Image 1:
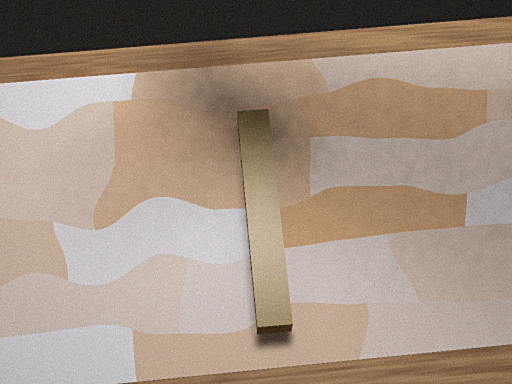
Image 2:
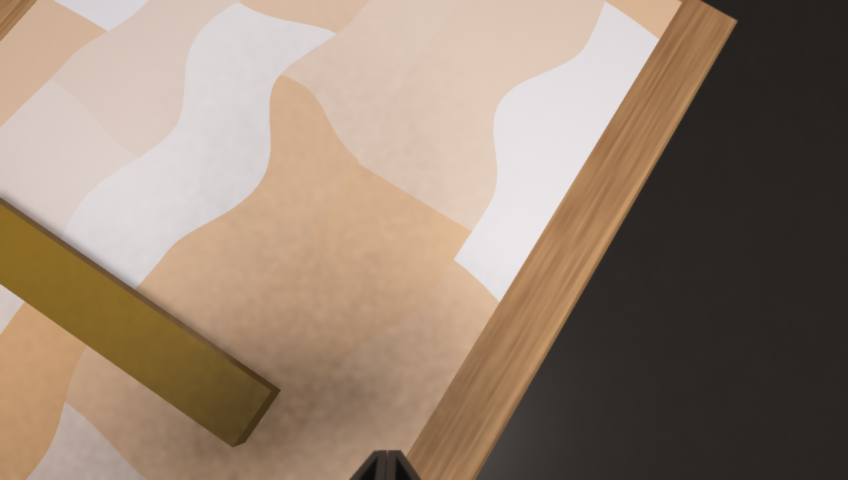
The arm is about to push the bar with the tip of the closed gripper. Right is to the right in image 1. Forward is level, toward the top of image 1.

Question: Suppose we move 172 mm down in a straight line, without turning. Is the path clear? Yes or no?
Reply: No
